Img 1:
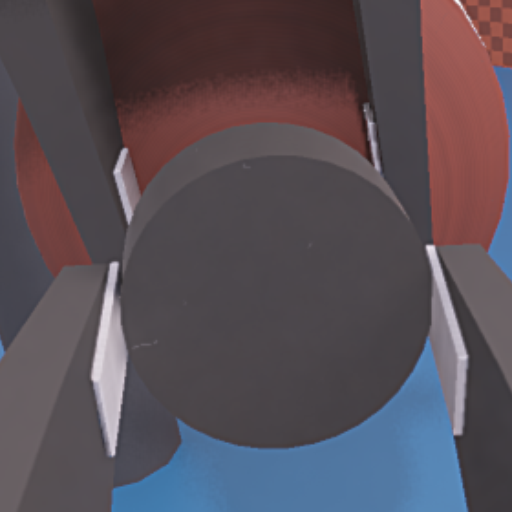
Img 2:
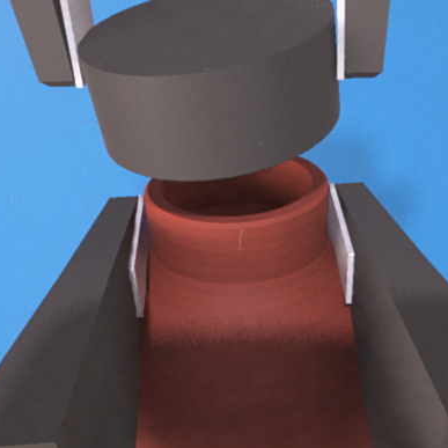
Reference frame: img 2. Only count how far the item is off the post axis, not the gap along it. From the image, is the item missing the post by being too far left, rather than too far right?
Yes
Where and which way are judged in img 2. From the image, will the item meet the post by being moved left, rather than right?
No
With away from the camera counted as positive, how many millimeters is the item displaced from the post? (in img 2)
-7 mm
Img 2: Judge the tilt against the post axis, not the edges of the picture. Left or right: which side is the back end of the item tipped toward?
Left
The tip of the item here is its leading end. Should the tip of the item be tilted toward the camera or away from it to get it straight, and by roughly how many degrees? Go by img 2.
Toward the camera, 5°
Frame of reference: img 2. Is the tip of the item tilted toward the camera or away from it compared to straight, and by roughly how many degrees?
Away from the camera, 5°
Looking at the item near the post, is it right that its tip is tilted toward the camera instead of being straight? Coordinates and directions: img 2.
No
